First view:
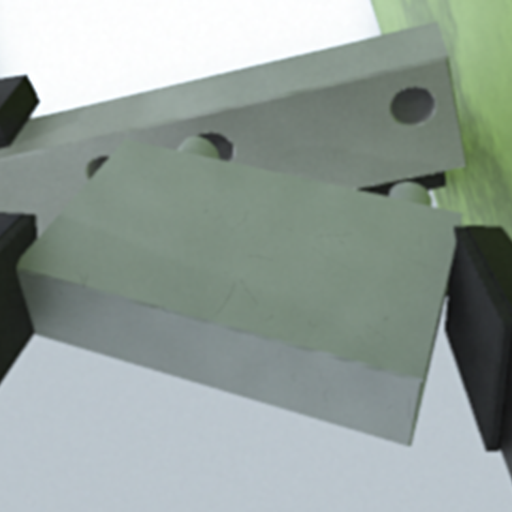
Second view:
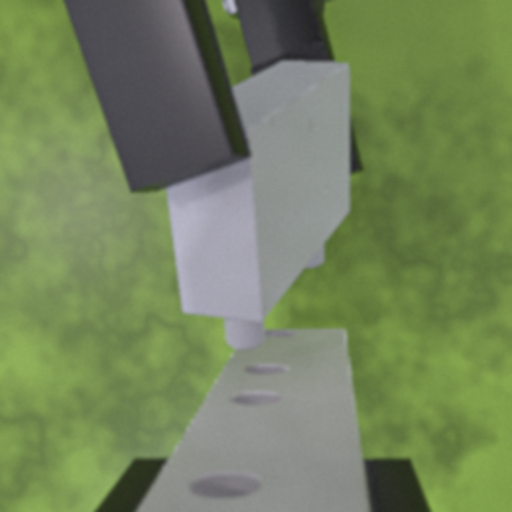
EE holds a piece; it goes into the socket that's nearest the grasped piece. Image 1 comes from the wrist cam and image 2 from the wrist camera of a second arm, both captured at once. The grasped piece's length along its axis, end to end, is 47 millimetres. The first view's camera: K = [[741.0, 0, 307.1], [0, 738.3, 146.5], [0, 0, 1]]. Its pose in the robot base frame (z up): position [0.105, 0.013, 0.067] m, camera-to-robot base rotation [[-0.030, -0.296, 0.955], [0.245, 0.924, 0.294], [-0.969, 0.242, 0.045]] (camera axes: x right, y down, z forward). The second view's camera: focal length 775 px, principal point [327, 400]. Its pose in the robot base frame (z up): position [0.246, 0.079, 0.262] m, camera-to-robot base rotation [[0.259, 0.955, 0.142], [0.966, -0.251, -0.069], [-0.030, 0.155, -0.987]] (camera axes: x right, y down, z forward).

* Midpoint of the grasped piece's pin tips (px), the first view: [302, 173]
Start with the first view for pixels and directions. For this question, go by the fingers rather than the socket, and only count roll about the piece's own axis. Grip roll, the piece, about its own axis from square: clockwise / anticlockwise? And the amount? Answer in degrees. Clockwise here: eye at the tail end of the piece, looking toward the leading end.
1 degree anticlockwise
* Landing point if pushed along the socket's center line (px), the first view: [303, 139]
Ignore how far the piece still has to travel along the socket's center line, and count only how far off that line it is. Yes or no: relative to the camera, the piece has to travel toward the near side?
Yes
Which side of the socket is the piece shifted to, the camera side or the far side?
The far side, 2.5 mm.
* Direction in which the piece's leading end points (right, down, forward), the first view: [0.31, -0.57, 0.76]
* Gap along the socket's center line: 12.8 mm
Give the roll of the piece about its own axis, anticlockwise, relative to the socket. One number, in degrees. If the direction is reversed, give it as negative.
-17
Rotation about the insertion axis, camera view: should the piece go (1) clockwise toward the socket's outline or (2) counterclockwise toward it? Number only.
2
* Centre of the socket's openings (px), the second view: [273, 349]
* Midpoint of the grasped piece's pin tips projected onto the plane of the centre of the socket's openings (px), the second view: [281, 351]
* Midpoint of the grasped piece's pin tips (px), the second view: [280, 298]
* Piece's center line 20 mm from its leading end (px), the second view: [275, 216]
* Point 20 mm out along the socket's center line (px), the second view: [271, 266]
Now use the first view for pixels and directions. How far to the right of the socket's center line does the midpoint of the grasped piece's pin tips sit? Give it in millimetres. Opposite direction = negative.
-1.5
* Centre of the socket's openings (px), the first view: [310, 129]
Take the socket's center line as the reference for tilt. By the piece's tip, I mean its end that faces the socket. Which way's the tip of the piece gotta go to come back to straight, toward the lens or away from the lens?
Away
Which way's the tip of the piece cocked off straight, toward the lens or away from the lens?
Toward
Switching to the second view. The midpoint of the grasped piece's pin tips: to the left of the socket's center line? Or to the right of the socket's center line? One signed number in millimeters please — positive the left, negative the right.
-1.9
